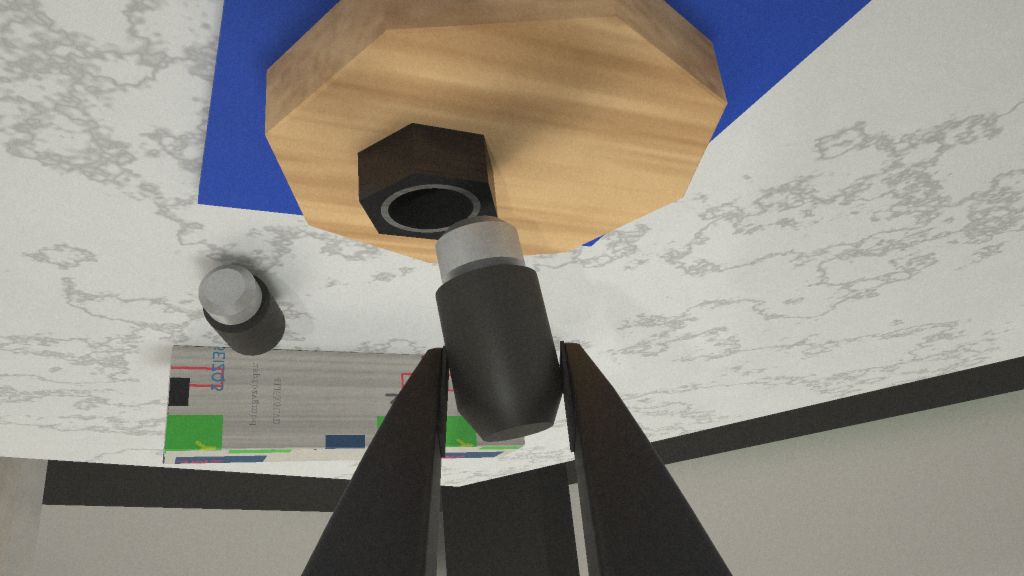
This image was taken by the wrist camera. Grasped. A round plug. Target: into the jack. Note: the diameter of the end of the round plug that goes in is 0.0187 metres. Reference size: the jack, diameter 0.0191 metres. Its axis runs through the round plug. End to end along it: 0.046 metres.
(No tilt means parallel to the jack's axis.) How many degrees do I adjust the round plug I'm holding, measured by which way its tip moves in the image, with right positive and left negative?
7°

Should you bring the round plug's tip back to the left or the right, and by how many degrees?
The right, 7°

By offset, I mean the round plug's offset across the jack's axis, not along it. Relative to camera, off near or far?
Far

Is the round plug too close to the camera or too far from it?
Too far

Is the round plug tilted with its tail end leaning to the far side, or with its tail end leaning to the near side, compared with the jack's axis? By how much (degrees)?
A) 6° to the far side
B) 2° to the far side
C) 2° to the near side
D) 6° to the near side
B

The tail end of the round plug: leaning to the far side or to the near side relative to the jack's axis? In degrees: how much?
Far side, 2°
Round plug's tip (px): x=474, y=229
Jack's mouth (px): x=431, y=209
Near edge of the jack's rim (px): x=428, y=188
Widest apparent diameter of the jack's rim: 85 px
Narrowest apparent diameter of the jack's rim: 41 px
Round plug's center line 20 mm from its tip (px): x=492, y=312
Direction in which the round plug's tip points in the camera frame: [-0.21, -0.92, 0.34]

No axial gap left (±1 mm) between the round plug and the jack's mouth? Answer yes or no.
No
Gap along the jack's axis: 4.7 mm
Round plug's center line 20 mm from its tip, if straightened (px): x=481, y=312
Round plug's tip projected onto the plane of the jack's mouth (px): x=472, y=210
